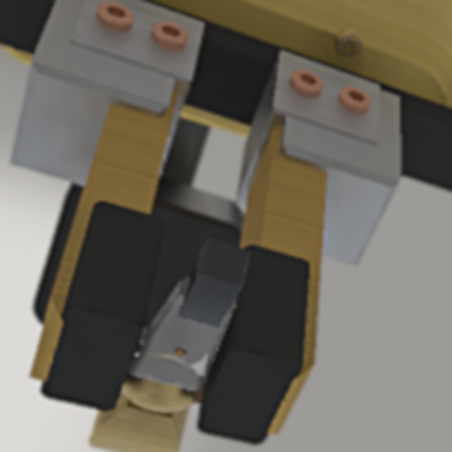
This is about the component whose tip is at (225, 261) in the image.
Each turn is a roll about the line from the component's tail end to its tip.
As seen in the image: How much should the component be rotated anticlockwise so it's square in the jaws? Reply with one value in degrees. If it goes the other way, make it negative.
1
